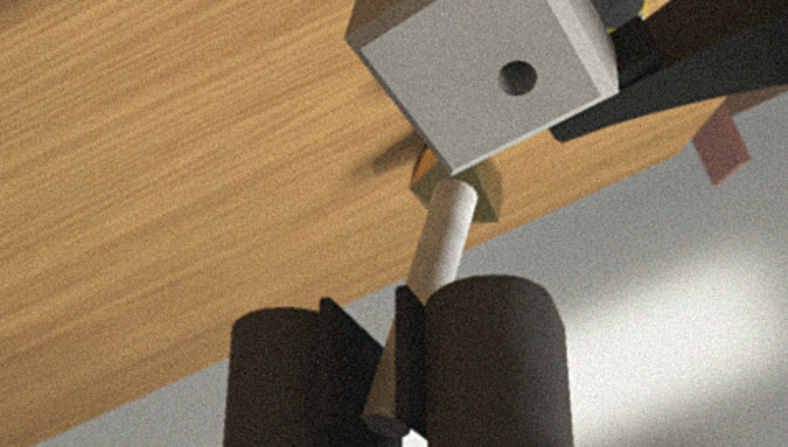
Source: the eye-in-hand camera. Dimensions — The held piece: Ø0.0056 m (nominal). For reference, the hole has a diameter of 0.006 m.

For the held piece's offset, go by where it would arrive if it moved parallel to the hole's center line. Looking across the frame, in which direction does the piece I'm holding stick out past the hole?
To the left.

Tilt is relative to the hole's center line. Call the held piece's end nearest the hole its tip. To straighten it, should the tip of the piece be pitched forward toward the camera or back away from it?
The tip should be pitched back away from the camera.

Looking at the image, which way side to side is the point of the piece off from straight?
Right

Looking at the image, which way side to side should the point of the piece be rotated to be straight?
Left

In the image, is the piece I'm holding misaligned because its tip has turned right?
Yes
